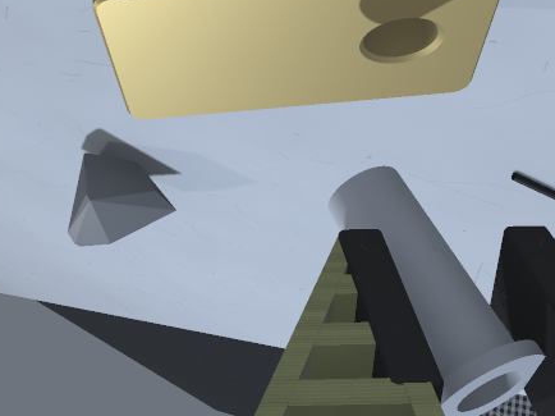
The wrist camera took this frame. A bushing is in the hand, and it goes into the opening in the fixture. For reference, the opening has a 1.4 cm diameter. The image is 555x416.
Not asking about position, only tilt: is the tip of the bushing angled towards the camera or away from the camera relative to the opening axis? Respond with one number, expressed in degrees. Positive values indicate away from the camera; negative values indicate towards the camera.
5

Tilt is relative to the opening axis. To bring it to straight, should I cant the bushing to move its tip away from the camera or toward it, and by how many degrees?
Tip toward the camera, 5°

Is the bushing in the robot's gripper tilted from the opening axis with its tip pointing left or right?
left

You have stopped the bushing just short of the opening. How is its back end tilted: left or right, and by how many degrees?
Right, 20°

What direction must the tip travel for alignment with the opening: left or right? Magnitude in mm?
12.9 mm right

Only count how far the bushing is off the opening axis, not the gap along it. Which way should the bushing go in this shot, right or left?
It should go right.
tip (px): [363, 192]
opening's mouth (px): [401, 41]
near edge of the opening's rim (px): [398, 22]
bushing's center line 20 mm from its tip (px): [433, 303]
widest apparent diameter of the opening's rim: 76 px
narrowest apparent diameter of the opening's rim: 38 px
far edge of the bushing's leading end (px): [369, 208]
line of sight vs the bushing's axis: 65°
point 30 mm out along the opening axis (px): [445, 196]
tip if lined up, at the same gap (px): [441, 181]
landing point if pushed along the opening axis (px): [333, 53]
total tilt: 20°
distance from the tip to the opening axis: 12.9 mm
